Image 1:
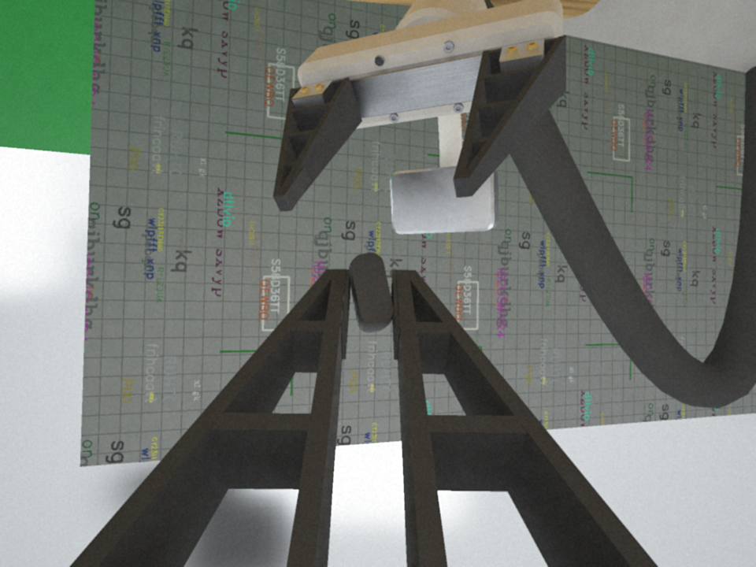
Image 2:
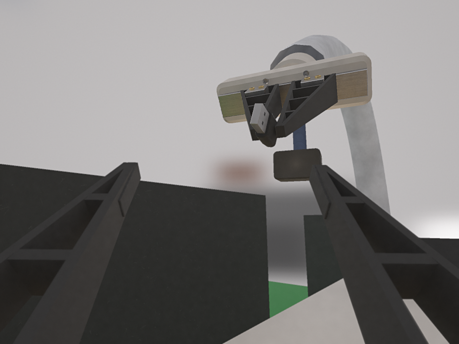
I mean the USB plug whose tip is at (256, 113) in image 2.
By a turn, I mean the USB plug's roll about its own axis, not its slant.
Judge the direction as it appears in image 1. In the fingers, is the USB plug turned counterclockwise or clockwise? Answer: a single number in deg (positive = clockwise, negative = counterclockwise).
-12
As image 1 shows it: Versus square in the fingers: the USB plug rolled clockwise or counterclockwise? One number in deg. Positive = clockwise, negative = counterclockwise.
-12
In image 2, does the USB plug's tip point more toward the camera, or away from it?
Toward
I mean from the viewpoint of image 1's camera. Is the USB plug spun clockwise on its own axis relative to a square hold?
No
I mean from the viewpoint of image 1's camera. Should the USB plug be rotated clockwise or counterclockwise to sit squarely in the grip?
Clockwise
